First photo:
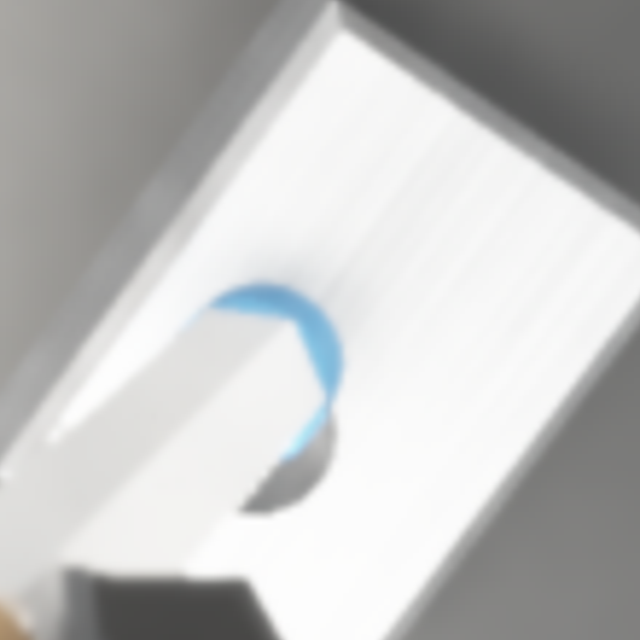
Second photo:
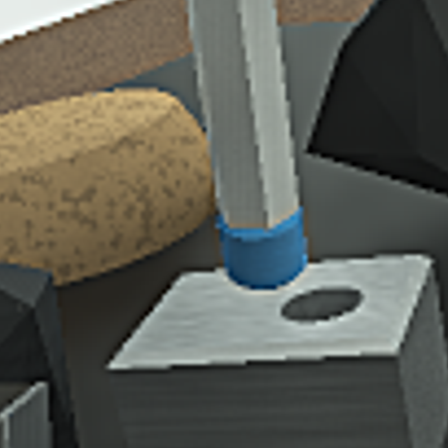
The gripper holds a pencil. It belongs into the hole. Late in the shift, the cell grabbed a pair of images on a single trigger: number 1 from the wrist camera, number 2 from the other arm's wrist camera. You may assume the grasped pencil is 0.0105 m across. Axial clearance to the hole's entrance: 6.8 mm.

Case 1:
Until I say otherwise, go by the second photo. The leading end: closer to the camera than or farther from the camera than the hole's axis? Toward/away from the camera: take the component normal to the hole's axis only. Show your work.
The second photo: leading end at (266, 271), hole at (322, 304)
The first photo: leading end at (264, 360), hole at (255, 437)
Let g be the gap along the axis, d the offset away from the second photo's camera, and s the offset to the right in the second photo
s ≈ -6.2 mm
In the second photo it looks 5.5 mm out along the axis: 0.92 g + 0.38 d + 0.01 s = 5.5
In the first photo it looks 2.6 mm across the axis (right is positive): 0.77 d - 0.64 s = 2.6
Solving: g = 6.8 mm, d = -1.8 mm
Answer: Closer
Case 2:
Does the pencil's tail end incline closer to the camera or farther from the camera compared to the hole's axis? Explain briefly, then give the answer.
If it were straight, the pencil would be seen about 69° from end-on
It's seen about 55° from end-on
Its tail end leans 69 - 55 = 14° closer to the camera, so its leading end points farther from the camera
Answer: Closer
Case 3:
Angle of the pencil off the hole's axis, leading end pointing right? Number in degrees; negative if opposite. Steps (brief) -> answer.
Leading end at (266, 271)
30 mm back along its center line: (237, 59)
If it were straight, that would be at (219, 44)
The difference has a component of 16.0 px right
At about 8.47 px/mm, that's 16.0 / 8.47 = 1.9 mm
Its tail end leans asin(1.9 / 30) = 4° that way, so its leading end points left
Answer: -4
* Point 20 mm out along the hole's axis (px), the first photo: (284, 503)
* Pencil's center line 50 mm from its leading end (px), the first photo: (103, 525)
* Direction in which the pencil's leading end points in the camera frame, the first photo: [0.33, -0.17, 0.93]
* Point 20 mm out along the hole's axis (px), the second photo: (293, 160)
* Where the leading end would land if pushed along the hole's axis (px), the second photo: (277, 318)
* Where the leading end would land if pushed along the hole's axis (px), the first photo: (255, 342)
